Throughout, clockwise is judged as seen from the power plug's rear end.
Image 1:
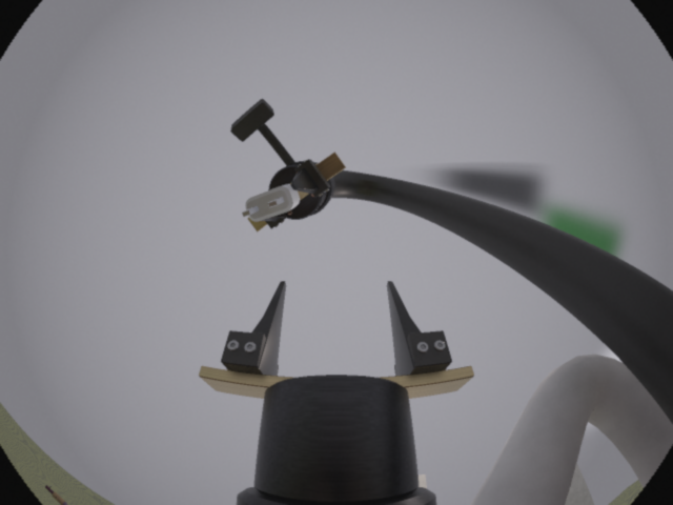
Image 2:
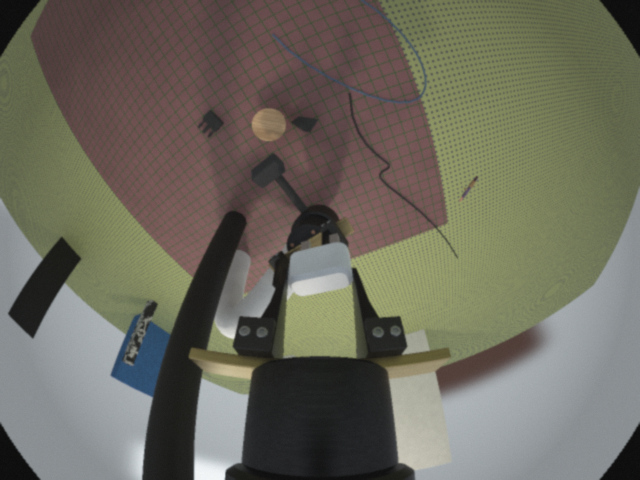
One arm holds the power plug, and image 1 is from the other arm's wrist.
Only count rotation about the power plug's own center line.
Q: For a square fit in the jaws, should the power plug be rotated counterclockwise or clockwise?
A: clockwise
